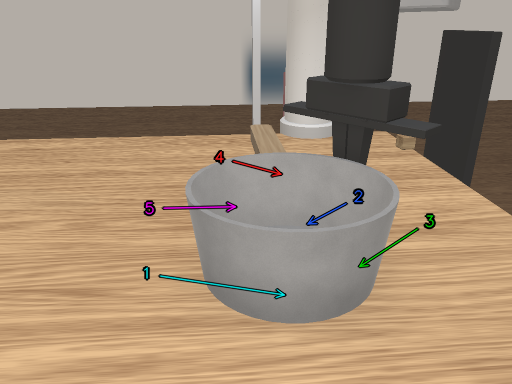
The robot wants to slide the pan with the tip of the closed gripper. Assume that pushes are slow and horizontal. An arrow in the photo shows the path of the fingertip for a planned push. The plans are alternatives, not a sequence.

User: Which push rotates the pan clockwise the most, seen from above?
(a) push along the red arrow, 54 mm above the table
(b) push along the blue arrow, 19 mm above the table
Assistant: (a)

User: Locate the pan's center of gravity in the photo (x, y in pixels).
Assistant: [287, 230]
